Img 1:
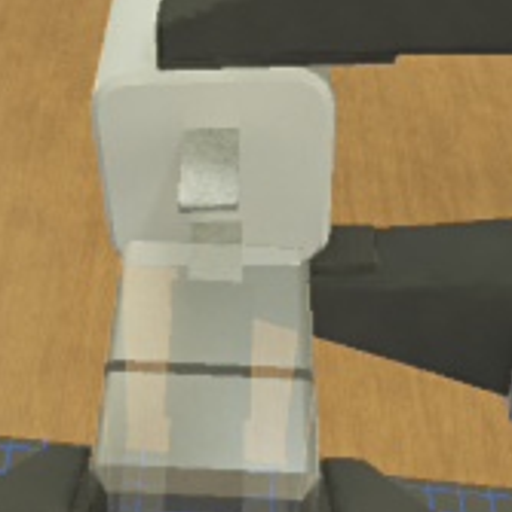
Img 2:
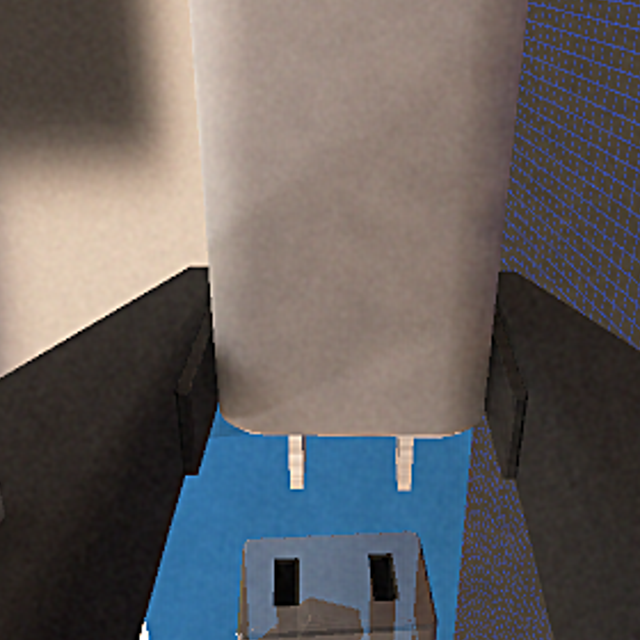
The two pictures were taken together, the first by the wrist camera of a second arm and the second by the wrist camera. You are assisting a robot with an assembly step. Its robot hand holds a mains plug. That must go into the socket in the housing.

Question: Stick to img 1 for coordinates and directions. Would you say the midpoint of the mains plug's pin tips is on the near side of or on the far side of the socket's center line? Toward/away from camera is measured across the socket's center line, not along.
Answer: far side

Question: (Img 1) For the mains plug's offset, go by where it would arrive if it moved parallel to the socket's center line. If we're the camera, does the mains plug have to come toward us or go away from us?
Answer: toward us

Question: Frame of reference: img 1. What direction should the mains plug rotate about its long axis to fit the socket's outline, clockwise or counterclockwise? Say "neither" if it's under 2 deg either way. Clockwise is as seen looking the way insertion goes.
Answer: counterclockwise

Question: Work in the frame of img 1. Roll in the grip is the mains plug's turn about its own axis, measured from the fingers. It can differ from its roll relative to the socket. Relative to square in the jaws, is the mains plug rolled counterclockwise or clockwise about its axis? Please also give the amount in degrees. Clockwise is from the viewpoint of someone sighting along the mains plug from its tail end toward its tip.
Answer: 0 deg
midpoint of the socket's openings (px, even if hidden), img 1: (210, 345)
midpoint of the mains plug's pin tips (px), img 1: (211, 257)
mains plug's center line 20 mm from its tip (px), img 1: (216, 159)
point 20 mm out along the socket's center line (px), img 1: (215, 227)
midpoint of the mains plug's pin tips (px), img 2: (350, 474)
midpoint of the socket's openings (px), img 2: (335, 579)
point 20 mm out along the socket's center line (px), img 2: (335, 456)
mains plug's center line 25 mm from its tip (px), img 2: (353, 290)
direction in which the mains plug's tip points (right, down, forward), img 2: [-0.02, 0.90, 0.45]
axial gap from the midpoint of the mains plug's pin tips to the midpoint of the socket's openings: 17 mm
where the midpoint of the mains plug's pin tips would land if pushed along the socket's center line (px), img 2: (348, 576)
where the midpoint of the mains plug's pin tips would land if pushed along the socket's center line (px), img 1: (206, 358)
